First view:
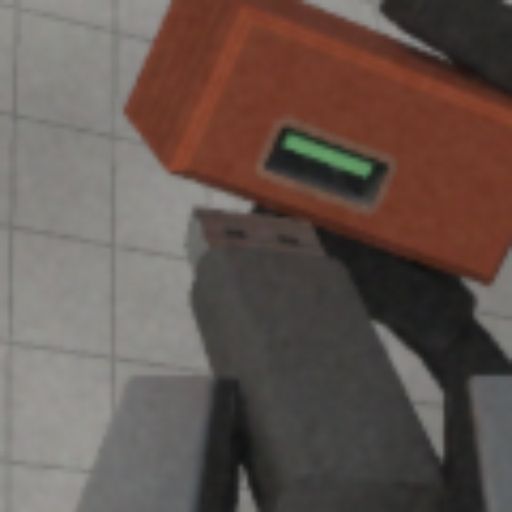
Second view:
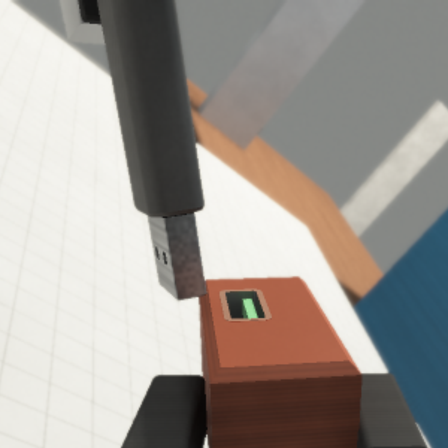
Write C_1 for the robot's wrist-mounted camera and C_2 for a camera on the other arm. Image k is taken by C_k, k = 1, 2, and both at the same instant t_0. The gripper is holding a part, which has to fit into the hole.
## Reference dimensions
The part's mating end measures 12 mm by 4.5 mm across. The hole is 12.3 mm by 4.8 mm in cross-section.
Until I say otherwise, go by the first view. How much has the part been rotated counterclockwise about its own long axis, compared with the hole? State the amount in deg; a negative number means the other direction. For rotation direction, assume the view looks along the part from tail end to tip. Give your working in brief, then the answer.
Across its tip, its midline runs from (187, 226) to (306, 240)
Matched to the hole, that would run from (192, 213) to (301, 253)
So it's rolled about 14° counterclockwise
Answer: 14
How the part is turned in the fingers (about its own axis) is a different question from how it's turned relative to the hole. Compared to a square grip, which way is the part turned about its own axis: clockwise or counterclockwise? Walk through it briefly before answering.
Across its tip, its midline runs from (187, 226) to (306, 240)
Square in the fingers, that would run from (186, 239) to (307, 228)
So it's rolled about 13° clockwise
Answer: Clockwise
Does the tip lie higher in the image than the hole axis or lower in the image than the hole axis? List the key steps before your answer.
Tip at (247, 233), hole at (327, 166)
Gap along the axis ≈ 0.8 mm
Pushed straight in, it lands at (244, 230)
Its miss has a component of 54.4 px down in the image
Scale that way ≈ 9.57 px/mm
Offset = 54.4 / 9.57 = 5.7 mm
Answer: Lower
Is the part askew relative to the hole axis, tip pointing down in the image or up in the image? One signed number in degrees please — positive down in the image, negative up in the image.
-4
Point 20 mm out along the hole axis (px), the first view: (395, 237)
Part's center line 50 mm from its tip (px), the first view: (356, 503)
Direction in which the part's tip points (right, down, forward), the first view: [-0.21, -0.44, 0.87]
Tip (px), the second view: (182, 290)
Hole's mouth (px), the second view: (244, 304)
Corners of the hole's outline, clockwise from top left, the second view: (224, 292), (255, 290), (265, 318), (231, 319)
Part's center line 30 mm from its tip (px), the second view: (147, 74)
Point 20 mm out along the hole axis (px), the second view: (242, 163)
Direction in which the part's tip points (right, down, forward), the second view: [0.09, 0.93, 0.35]
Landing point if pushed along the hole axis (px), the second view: (182, 295)
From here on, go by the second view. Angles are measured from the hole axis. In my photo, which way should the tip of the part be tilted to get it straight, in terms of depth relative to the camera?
Away from the camera
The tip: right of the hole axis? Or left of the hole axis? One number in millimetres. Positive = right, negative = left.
-9.0
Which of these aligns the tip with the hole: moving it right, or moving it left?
Right
